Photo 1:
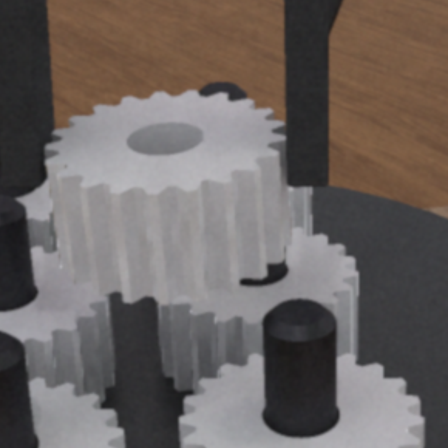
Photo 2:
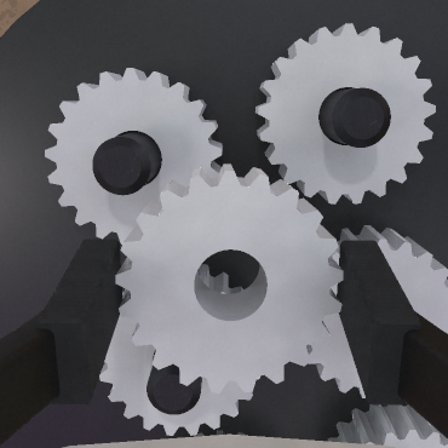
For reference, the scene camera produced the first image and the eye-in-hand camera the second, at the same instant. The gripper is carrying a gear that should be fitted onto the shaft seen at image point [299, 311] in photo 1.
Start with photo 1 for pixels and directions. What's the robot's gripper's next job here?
Shift the gear 22.9 mm right and 24.1 mm towards the camera. Then slide it straight on.
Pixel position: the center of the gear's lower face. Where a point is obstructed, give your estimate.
[175, 242]
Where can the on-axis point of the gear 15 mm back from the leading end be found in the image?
[168, 174]
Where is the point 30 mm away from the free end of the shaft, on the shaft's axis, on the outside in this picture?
[296, 161]
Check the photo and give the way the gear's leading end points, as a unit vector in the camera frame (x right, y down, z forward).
[0.07, 0.89, 0.45]
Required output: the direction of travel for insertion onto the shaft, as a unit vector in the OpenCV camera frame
[0.04, 0.90, 0.43]
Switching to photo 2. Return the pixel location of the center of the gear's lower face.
[228, 263]
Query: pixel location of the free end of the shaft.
[120, 167]
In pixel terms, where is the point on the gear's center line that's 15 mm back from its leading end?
[229, 277]
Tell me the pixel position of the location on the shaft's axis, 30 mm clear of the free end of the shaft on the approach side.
[95, 181]
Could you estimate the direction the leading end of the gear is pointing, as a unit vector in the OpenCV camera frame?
[-0.04, -0.19, 0.98]
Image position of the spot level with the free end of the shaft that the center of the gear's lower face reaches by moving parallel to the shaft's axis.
[228, 260]
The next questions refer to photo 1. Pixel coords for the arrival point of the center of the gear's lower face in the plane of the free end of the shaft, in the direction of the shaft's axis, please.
[175, 253]
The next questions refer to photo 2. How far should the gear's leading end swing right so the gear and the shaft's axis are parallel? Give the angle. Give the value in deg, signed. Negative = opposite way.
1
